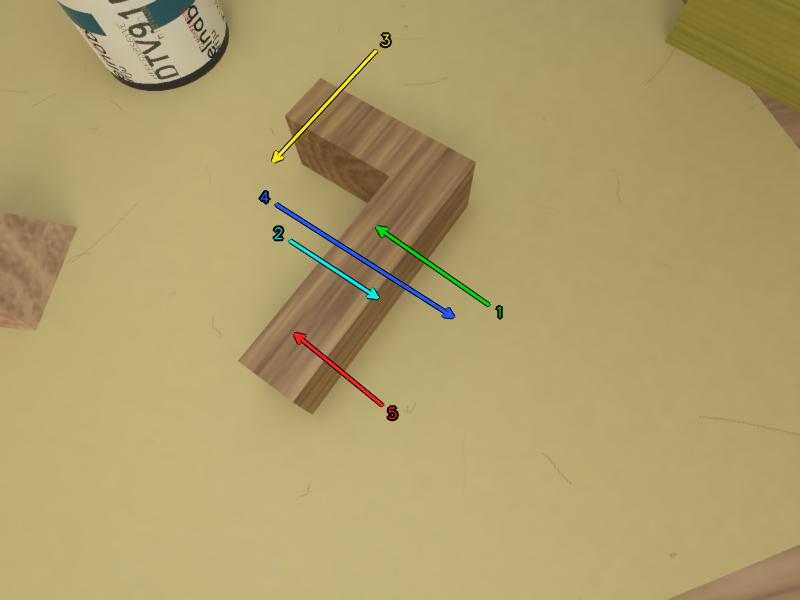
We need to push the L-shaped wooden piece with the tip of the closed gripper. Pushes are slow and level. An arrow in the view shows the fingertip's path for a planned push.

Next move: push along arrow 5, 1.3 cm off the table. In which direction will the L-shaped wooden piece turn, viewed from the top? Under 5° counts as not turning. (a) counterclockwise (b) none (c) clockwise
c
